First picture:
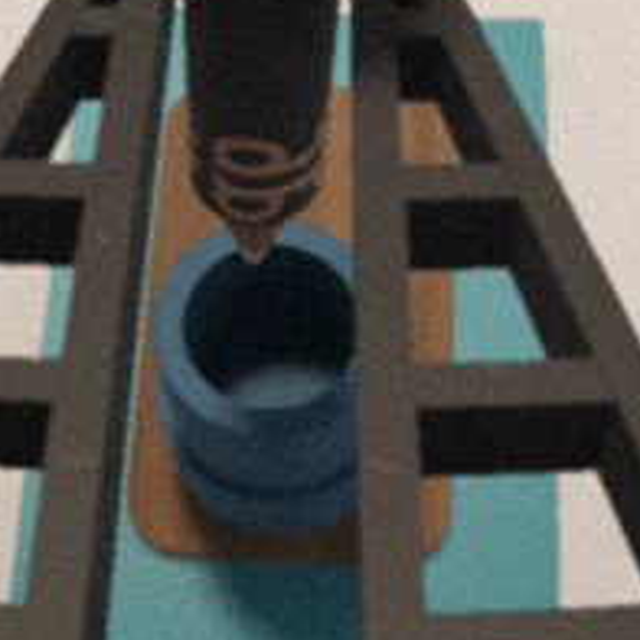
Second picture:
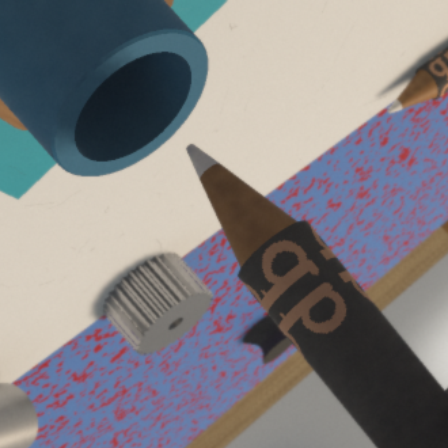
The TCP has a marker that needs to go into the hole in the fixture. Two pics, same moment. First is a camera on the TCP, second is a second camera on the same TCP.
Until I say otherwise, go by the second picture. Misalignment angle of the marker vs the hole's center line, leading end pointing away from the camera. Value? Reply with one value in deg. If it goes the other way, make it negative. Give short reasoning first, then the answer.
Leading end at x=189, y=146
50 mm back along its center line: x=385, y=388
If it were straight, that would be at x=396, y=377
The difference has a component of 2.6 px away from the camera
At about 0.67 px/mm, that's 2.6 / 0.67 = 3.9 mm
Its rear end leans asin(3.9 / 50) = 4° that way, so its leading end points towards the camera
So: -4

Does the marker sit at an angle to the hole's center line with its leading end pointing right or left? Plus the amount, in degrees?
3° right

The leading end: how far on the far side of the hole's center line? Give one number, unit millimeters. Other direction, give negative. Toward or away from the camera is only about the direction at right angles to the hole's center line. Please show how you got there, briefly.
The second picture: leading end at x=189, y=146, hole at x=135, y=109
The first picture: leading end at x=253, y=258, hole at x=270, y=324
Let g be the gap along the axis, d the offset away from the second picture's camera, and s the offset to the right in the second picture
s ≈ 2.4 mm
In the second picture it looks 9.3 mm out along the axis: 0.87 g + 0.49 d = 9.3
In the first picture it looks 8.0 mm out along the axis: 0.35 g + 0.92 d + 0.18 s = 8.0
Solving: g = 7.7 mm, d = 5.3 mm
So: 5.3

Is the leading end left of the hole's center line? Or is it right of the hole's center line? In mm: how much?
2.4 mm right
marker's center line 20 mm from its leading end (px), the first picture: x=255, y=173
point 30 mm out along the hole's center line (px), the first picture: x=261, y=223
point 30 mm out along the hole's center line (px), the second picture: x=261, y=250
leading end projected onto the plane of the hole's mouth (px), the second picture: x=158, y=112
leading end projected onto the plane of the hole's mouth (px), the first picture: x=255, y=282

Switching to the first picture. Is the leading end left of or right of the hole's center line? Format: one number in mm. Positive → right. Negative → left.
-1.3

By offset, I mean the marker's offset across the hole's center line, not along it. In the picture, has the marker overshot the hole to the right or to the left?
It has overshot to the left.
